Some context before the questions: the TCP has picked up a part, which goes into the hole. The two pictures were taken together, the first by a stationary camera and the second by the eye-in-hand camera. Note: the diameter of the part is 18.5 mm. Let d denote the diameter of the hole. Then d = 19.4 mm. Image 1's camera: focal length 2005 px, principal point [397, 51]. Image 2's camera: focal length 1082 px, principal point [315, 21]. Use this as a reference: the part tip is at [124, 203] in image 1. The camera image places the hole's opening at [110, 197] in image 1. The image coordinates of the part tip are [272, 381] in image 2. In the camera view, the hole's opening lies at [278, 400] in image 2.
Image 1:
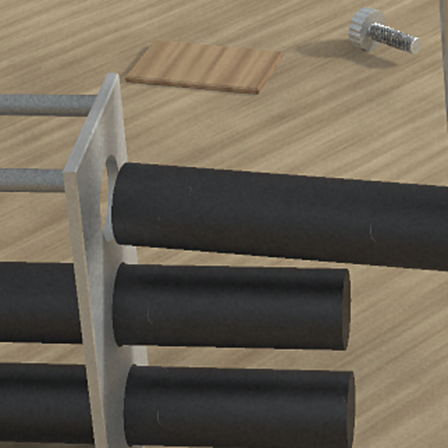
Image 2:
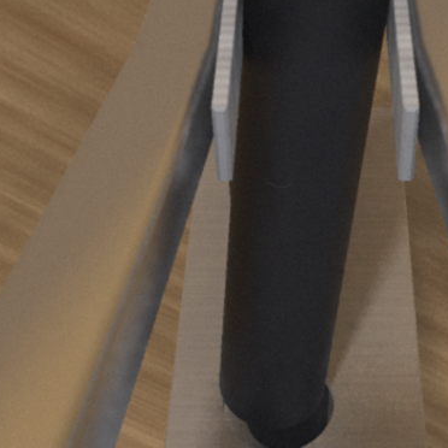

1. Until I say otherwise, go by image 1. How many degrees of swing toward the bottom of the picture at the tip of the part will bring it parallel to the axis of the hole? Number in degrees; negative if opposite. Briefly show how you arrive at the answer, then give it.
Tip at [124, 203]
50 mm back along its center line: [343, 220]
If it were straight, that would be at [346, 207]
The difference has a component of 13.3 px toward the bottom of the picture
At about 4.56 px/mm, that's 13.3 / 4.56 = 2.9 mm
Its rear end leans asin(2.9 / 50) = 3° that way, so its tip points toward the top of the picture
Answer: 3
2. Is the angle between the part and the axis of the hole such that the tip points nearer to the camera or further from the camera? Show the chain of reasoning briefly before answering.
If it were straight, the part would be seen about 78° from end-on
It's seen about 73° from end-on
Its rear end leans 78 - 73 = 5° nearer to the camera, so its tip points further from the camera
Answer: further
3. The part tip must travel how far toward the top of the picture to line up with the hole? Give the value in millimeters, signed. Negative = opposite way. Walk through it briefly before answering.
Tip at [124, 203], hole at [110, 197]
Gap along the axis ≈ 2.7 mm
Pushed straight in, it lands at [112, 203]
Its miss has a component of 5.3 px toward the bottom of the picture
Scale that way ≈ 4.5 px/mm
Offset = 5.3 / 4.5 = 1.2 mm
Answer: 1.2
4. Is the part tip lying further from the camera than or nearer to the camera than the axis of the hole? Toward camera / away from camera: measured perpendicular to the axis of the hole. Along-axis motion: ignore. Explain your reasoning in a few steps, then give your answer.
Image 1: tip at [124, 203], hole at [110, 197]
Image 2: tip at [272, 381], hole at [278, 400]
Let g be the gap along the axis, d the offset away from image 1's camera, and s the offset downward in image 1
s ≈ 1.2 mm
In image 1 it looks 3.1 mm out along the axis: 0.97 g + 0.22 d = 3.1
In image 2 it looks -1.0 mm across the axis (right is positive): -0.82 d + 0.57 s = -1.0
Solving: g = 2.7 mm, d = 2.1 mm
Answer: further
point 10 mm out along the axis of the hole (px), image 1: [154, 198]
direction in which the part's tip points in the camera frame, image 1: [-0.99, -0.06, 0.16]
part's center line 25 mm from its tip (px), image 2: [282, 289]
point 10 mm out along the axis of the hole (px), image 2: [277, 366]
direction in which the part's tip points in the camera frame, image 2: [-0.09, 0.79, 0.61]
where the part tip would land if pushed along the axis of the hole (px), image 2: [272, 389]
